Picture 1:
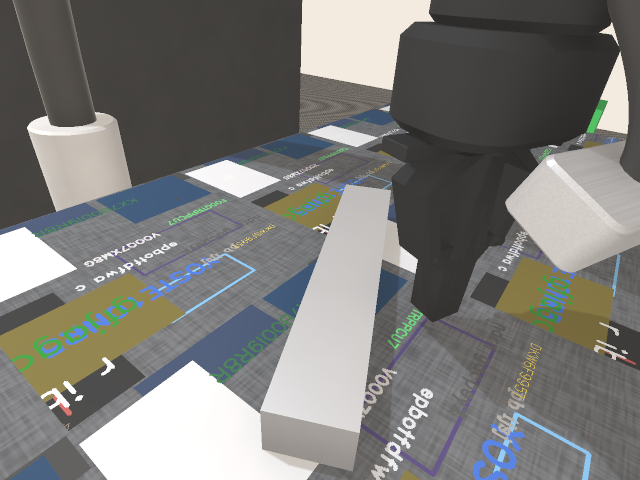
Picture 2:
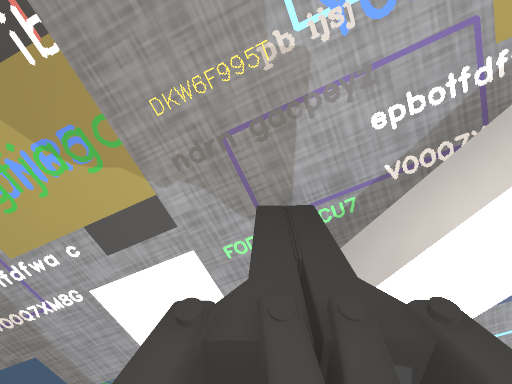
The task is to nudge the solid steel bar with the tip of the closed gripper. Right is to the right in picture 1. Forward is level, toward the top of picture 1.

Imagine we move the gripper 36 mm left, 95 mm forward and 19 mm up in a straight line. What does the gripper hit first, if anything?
The solid steel bar
